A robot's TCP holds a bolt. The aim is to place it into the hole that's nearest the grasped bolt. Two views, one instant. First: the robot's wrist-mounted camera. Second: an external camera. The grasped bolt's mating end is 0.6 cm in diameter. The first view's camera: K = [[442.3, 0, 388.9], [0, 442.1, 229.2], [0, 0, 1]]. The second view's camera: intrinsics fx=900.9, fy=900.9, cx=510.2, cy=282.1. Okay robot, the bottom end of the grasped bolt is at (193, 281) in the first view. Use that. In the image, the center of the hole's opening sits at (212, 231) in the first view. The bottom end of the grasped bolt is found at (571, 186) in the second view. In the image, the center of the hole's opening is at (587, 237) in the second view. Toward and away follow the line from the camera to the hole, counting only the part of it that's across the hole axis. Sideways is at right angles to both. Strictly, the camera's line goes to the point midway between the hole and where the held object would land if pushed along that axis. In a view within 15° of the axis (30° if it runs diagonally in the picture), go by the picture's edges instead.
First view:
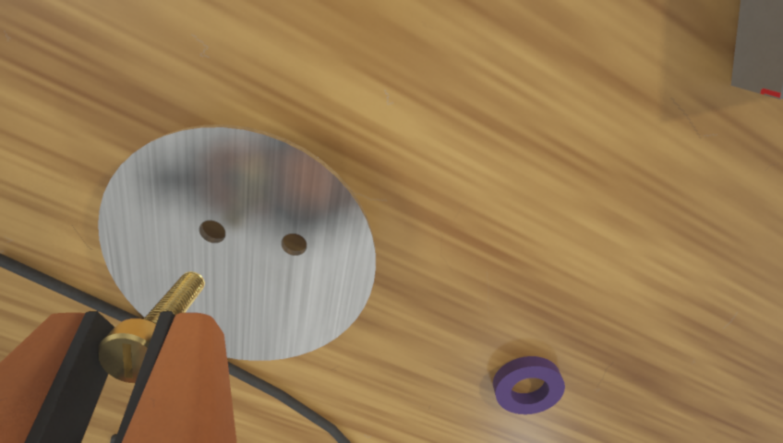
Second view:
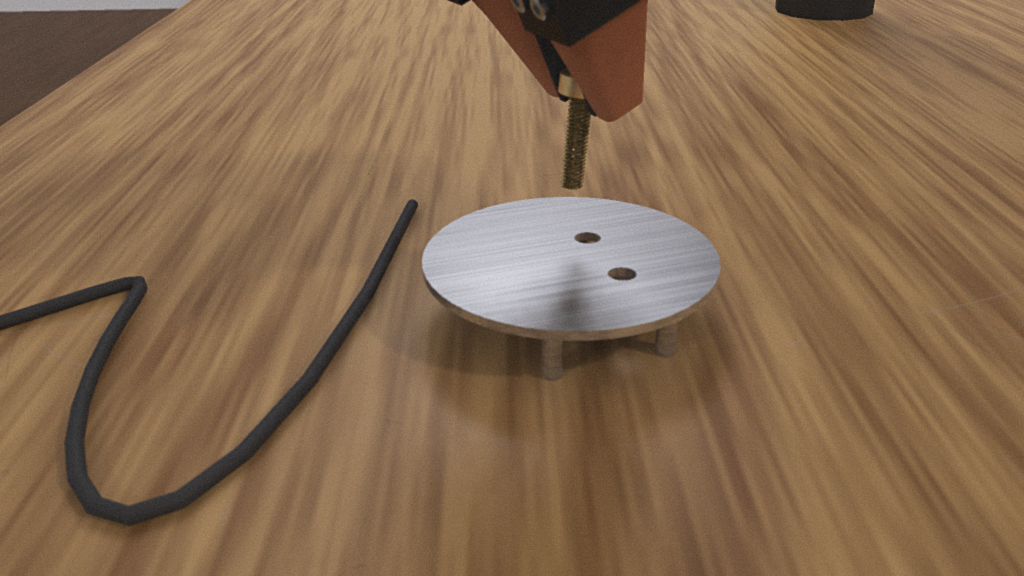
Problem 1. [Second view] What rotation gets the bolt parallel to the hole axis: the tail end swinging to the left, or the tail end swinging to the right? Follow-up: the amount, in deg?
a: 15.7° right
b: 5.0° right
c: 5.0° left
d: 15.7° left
c
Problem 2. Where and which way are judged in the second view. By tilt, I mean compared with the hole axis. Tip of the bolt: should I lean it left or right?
Right.
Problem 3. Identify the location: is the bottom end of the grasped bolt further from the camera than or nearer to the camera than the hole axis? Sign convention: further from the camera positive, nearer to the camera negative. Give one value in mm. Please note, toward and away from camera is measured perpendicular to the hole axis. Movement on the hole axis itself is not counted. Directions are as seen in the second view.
-2.7
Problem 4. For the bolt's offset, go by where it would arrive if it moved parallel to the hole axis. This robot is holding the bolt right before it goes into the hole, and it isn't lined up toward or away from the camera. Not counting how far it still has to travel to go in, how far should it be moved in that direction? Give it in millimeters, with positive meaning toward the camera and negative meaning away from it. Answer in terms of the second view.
-2.7 mm
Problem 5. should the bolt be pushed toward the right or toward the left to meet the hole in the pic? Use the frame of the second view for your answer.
toward the right
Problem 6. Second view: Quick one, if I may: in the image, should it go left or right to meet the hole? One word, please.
right
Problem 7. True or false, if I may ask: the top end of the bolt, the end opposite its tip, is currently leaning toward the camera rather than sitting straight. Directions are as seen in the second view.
False
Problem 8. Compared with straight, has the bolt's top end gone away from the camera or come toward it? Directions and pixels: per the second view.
Away
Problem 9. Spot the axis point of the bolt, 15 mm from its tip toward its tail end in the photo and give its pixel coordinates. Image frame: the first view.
(164, 316)
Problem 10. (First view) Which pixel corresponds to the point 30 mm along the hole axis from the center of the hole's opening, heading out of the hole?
(161, 301)
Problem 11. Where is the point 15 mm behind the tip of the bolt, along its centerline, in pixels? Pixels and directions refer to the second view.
(577, 129)
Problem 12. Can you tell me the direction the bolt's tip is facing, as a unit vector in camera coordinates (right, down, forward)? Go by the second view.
[-0.08, 0.90, 0.43]
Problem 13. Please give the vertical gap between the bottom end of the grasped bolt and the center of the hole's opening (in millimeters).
15.5
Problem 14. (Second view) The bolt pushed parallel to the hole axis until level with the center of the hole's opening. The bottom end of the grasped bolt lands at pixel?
(570, 241)
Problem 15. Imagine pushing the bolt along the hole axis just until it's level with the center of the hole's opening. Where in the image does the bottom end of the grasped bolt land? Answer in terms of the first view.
(215, 248)
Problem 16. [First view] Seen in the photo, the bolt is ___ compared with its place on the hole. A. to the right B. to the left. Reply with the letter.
A
